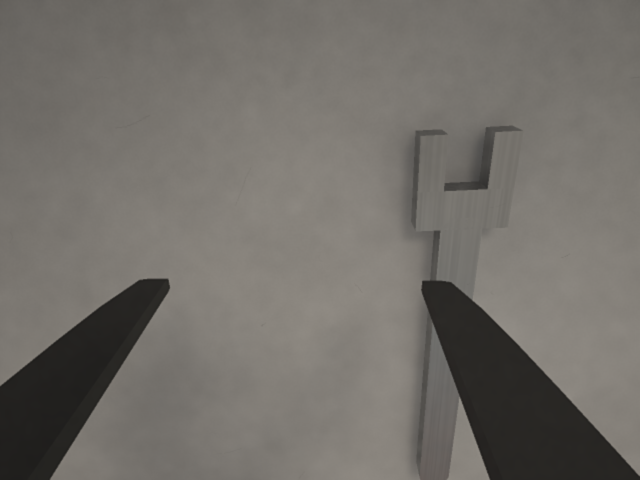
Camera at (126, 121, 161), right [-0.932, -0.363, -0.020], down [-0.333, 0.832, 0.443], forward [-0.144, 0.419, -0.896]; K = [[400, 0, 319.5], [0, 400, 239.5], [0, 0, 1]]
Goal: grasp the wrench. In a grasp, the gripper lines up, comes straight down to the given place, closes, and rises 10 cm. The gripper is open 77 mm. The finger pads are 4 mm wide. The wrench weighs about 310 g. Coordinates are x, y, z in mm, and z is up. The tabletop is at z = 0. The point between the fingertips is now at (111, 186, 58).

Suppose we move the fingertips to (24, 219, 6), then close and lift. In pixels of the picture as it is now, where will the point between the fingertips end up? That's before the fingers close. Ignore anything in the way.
(447, 337)

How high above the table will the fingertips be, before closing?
6 mm

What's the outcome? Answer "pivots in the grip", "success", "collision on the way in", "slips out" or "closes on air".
success
